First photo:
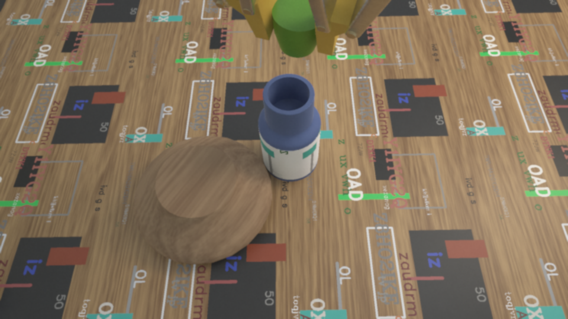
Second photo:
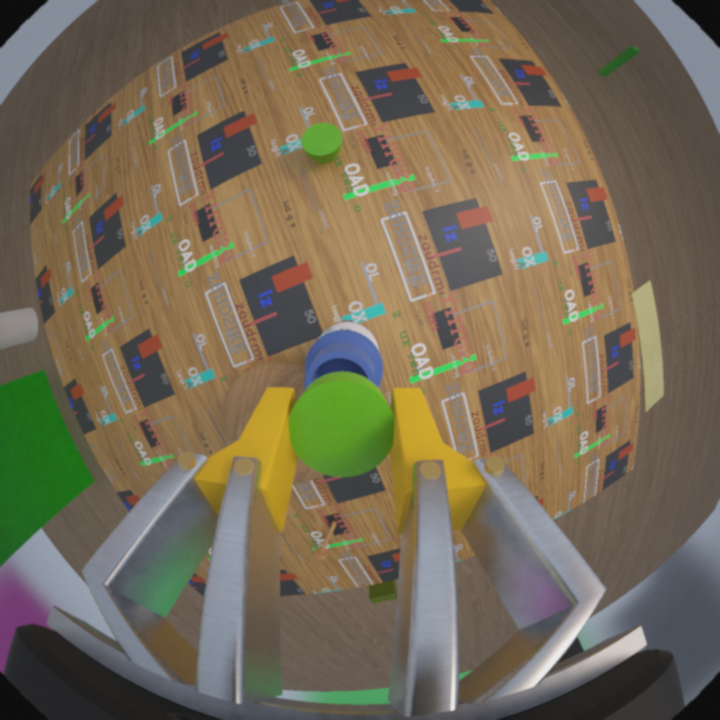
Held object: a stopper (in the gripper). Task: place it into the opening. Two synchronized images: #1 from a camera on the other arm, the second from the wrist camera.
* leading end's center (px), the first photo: (297, 44)
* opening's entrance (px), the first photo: (288, 93)
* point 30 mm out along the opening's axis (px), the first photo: (287, 63)
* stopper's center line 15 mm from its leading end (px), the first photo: (298, 25)
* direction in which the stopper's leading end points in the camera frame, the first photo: [-0.02, 0.48, 0.88]
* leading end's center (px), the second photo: (343, 401)
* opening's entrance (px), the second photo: (339, 386)
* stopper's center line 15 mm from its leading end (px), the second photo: (342, 418)
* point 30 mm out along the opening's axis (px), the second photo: (335, 409)
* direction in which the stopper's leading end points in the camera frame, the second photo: [-0.04, -0.22, 0.98]
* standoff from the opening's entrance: 40.8 mm
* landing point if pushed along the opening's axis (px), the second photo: (347, 372)
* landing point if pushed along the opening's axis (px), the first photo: (297, 86)
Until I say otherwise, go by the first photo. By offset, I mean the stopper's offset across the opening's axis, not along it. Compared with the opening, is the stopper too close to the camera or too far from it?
Too far
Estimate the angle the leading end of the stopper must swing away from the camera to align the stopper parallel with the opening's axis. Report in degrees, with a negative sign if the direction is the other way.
-1
